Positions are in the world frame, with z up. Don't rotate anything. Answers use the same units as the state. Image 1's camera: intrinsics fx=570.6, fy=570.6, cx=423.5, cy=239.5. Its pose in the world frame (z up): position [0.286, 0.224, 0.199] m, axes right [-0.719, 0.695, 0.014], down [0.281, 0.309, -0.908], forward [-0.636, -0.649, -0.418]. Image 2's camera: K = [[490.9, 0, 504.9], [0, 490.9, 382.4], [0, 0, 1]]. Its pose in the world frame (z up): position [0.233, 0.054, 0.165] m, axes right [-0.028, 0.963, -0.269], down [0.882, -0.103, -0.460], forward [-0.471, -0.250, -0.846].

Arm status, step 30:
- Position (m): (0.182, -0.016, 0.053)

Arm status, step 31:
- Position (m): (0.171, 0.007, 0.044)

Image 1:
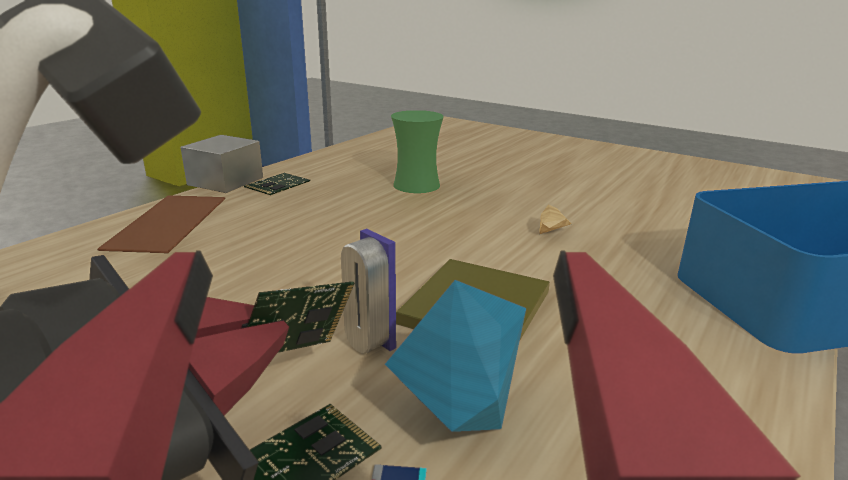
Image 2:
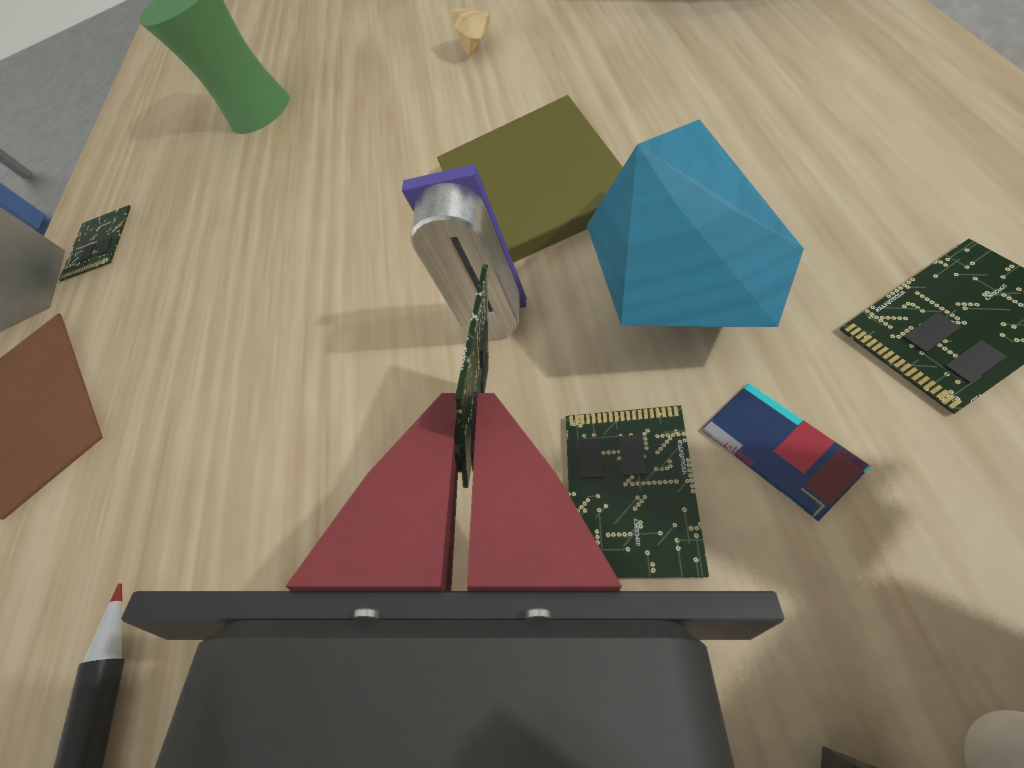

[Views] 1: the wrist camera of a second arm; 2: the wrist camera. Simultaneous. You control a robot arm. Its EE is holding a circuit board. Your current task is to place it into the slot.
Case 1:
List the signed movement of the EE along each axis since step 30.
(-0.011, 0.023, -0.009)

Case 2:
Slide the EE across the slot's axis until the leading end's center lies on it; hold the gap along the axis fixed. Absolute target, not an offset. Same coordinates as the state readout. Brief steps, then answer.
Now at (0.171, 0.007, 0.044)
Move by (0.000, -0.004, 0.003)
x: 0.171 + 0.000 = 0.171
y: 0.007 - 0.004 = 0.003
z: 0.044 + 0.003 = 0.047
Answer: (0.171, 0.003, 0.047)

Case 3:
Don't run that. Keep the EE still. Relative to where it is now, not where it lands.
(0.000, 0.000, 0.000)
